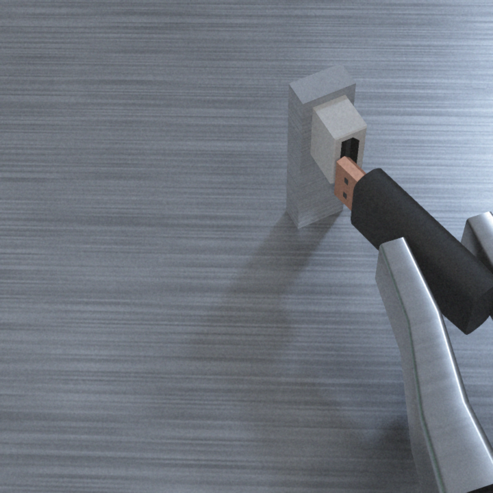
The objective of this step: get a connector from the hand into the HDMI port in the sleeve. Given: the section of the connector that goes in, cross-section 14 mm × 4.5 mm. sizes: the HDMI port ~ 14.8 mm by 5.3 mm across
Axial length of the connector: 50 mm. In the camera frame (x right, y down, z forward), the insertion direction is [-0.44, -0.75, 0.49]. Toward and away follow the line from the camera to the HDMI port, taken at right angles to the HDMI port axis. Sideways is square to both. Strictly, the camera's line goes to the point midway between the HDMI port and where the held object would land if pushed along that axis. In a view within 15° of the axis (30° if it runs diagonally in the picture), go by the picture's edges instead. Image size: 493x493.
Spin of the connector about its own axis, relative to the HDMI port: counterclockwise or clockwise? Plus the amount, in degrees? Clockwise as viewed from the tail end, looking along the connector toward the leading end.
Counterclockwise, 1 degree
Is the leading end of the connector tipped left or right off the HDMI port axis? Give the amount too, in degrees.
Left, 11 degrees
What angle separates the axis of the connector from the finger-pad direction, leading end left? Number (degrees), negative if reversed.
20
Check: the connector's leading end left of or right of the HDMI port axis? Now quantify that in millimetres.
Left, 4 mm
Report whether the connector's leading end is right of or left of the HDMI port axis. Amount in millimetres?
Left, 4 mm
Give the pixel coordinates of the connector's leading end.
[341, 173]
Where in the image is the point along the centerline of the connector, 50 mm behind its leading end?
[481, 308]
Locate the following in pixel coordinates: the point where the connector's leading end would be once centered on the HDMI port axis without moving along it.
[356, 166]
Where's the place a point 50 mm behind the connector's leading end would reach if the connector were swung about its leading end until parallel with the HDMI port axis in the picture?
[446, 328]
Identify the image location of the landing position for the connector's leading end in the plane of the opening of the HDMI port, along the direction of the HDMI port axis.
[334, 162]
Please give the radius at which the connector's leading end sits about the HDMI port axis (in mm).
4 mm
